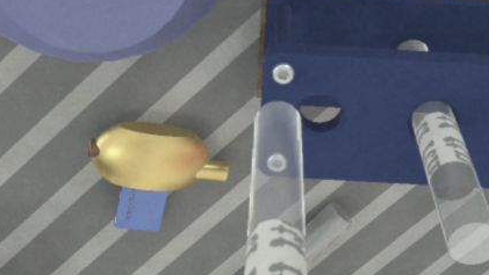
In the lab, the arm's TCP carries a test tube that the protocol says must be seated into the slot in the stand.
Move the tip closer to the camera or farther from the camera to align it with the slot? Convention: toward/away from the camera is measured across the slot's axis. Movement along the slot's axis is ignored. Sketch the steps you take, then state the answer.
Tip at (277, 119), slot at (321, 115)
Gap along the axis ≈ 19.4 mm
Pushed straight in, it lands at (278, 84)
Its miss has a component of 33.0 px closer to the camera
Scale that way ≈ 3.27 px/mm
Offset = 33.0 / 3.27 = 10.1 mm
Answer: Farther
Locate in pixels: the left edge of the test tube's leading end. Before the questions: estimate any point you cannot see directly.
(257, 120)
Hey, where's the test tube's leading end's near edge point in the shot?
(276, 101)
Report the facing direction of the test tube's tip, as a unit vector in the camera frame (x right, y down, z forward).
[0.00, -0.49, 0.87]
